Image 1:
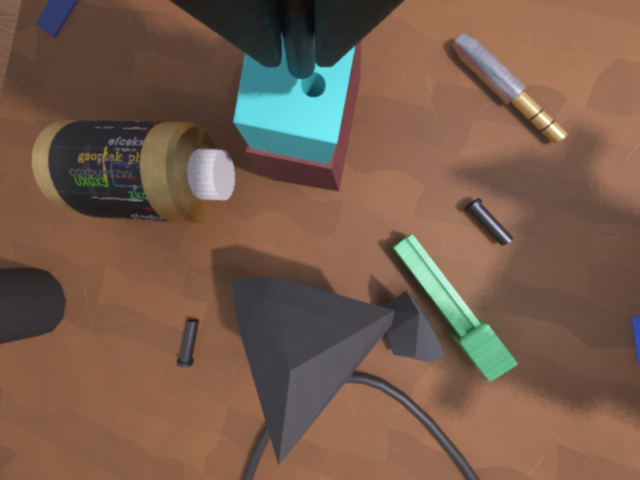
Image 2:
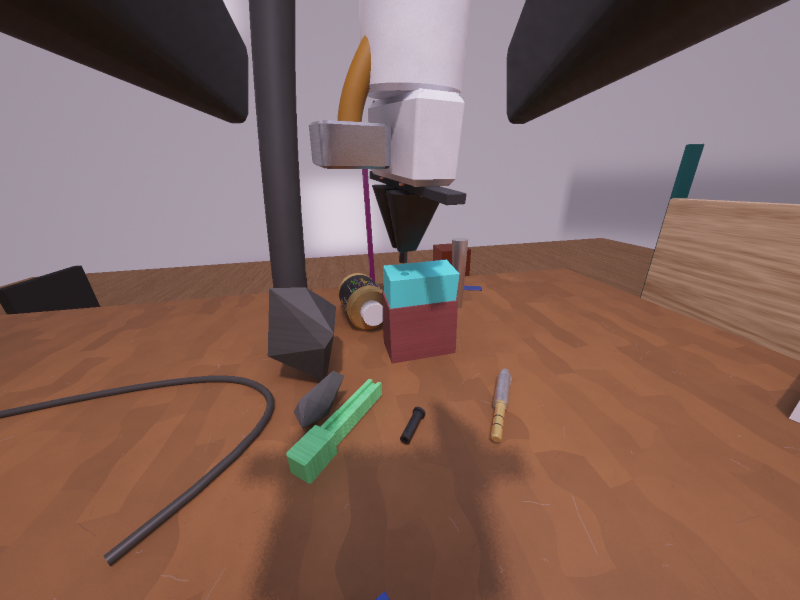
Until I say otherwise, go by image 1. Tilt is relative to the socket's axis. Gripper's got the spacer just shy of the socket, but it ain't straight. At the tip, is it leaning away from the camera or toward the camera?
Toward

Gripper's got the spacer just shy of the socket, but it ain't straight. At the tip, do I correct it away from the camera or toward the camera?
Away

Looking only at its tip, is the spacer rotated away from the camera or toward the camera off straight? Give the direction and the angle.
Toward the camera, 3°

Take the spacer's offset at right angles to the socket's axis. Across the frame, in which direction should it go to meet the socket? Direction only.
right

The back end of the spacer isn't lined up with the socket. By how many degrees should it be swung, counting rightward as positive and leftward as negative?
+3°

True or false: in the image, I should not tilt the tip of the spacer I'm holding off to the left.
False

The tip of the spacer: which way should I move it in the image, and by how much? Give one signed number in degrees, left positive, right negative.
3°
